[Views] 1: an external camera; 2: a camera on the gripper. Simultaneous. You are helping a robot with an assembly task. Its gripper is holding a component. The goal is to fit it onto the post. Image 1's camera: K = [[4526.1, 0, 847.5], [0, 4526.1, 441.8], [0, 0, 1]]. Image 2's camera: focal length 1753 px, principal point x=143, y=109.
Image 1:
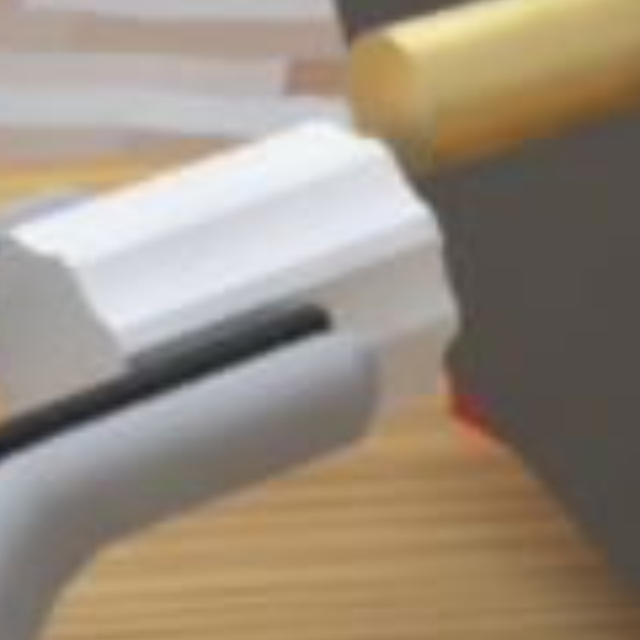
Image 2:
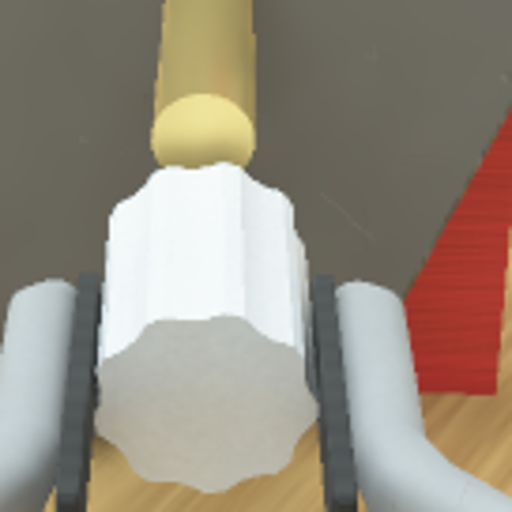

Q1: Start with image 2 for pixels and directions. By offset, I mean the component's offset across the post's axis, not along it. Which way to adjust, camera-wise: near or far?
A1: Near.

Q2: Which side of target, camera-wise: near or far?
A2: Far.

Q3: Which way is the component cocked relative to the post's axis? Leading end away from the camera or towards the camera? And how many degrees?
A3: Towards, 2.1°

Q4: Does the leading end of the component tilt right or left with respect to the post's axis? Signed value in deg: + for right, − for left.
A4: -1.1
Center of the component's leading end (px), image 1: x=370, y=260
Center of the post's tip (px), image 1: x=389, y=105
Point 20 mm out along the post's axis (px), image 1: x=81, y=197
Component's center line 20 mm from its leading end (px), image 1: x=70, y=373
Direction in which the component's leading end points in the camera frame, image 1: [0.74, -0.33, 0.59]
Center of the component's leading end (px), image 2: x=204, y=245
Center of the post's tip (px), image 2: x=203, y=140
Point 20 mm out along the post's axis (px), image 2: x=197, y=271
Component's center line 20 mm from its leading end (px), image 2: x=204, y=396
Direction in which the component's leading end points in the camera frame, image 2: [0.03, -0.48, 0.88]
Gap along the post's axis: 2 mm
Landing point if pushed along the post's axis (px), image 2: x=205, y=234
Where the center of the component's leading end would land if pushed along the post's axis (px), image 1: x=395, y=252

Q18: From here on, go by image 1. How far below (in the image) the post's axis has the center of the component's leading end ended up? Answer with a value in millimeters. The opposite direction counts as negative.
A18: 8

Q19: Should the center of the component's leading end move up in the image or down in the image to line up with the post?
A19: Up

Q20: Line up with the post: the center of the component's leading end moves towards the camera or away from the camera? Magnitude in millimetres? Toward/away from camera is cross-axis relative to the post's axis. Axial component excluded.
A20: Towards, 4 mm

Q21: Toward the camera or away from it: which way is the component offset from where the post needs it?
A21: Away
